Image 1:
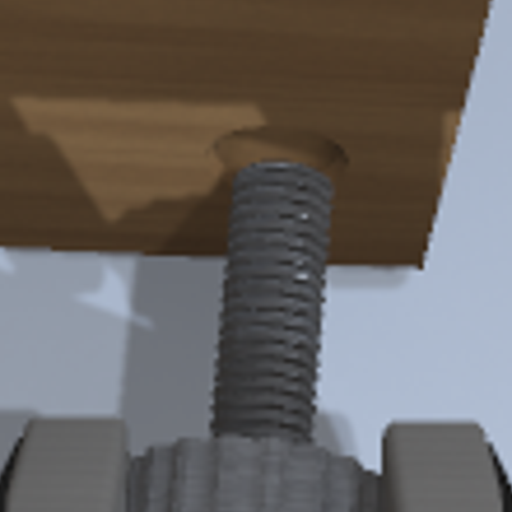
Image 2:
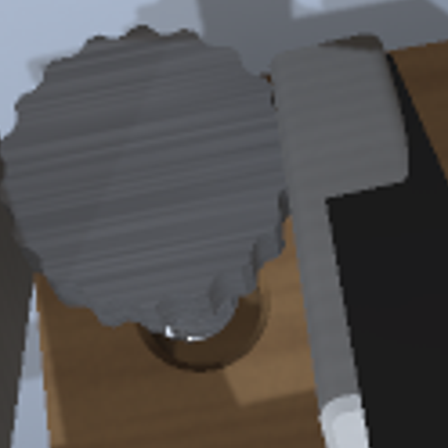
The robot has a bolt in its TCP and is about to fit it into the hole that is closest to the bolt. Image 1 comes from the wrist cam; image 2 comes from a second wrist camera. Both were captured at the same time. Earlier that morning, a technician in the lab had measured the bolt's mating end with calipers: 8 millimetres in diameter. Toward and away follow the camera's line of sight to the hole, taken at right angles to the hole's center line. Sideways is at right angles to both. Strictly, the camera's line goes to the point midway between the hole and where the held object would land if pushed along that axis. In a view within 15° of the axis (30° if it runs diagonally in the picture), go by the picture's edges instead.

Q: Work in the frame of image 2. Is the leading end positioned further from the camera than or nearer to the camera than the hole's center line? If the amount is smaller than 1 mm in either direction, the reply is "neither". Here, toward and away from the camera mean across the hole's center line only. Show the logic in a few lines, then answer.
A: Image 2: leading end at (190, 294), hole at (201, 302)
Image 1: leading end at (283, 182), hole at (276, 160)
Let g be the gap along the axis, d the offset away from image 2's camera, and s the offset to the right in image 2
s ≈ -0.5 mm
In image 2 it looks 0.9 mm out along the axis: 0.3 g + 0.95 d + 0.01 s = 0.9
In image 1 it looks 1.7 mm out along the axis: 0.89 g + 0.44 d + 0.13 s = 1.7
Solving: g = 1.8 mm, d = 0.4 mm
=> neither
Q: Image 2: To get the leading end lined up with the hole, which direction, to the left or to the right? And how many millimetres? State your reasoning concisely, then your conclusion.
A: Leading end at (190, 294), hole at (201, 302)
Gap along the axis ≈ 1.7 mm
Pushed straight in, it lands at (193, 300)
Its miss has a component of 6.2 px to the left
Scale that way ≈ 12.47 px/mm
Offset = 6.2 / 12.47 = 0.5 mm
=> Right, 0.5 mm
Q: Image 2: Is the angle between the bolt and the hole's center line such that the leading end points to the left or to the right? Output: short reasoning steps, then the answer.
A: Leading end at (190, 294)
30 mm back along its center line: (144, 160)
If it were straight, that would be at (123, 164)
The difference has a component of 20.0 px to the right
At about 15.61 px/mm, that's 20.0 / 15.61 = 1.3 mm
Its tail end leans asin(1.3 / 30) = 2° that way, so its leading end points to the left
=> Left
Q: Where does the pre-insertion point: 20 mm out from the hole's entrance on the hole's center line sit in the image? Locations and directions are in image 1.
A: (267, 401)
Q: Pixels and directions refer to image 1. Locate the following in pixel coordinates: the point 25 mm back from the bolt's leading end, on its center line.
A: (256, 487)
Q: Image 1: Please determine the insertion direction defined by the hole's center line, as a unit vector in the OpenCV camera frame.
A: [0.03, -0.94, 0.33]
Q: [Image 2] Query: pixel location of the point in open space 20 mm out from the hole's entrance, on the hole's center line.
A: (162, 223)
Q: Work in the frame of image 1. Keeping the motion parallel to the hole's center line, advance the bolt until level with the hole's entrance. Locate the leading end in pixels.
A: (283, 162)
